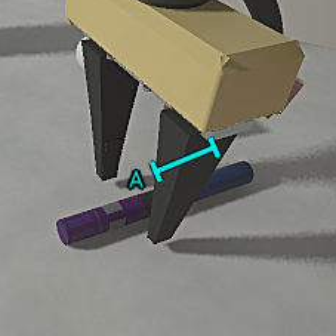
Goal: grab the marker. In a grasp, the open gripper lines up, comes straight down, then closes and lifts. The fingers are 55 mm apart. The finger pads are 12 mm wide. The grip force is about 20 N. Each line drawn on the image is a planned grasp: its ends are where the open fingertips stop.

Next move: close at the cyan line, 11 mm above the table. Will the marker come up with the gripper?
No.
